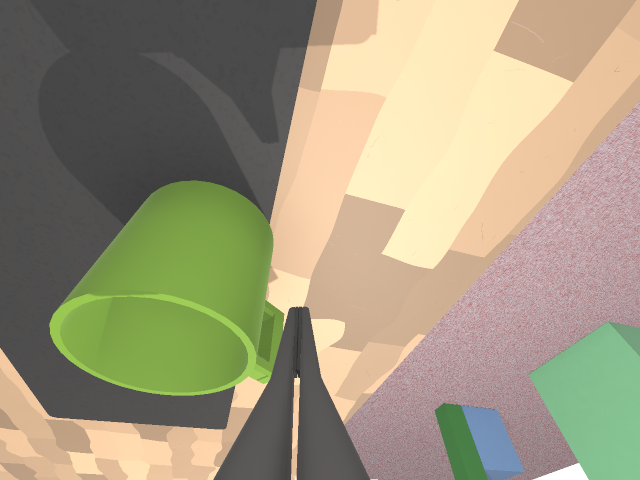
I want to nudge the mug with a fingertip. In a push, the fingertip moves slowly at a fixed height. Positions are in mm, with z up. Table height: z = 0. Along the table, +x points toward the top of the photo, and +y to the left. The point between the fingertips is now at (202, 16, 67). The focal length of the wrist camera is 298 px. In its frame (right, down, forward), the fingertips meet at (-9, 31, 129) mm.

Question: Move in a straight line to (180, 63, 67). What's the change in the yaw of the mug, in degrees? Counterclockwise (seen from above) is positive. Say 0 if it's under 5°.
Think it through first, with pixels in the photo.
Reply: The push goes from (299, 310) to (201, 341).
In the photo, it goes mostly left.
The center of mass is at (201, 281). Projected to the push's height, it's at (180, 336).
The push's line passes below the center of mass.
Pushing left, below the center of mass, turns it clockwise.
Answer: -13
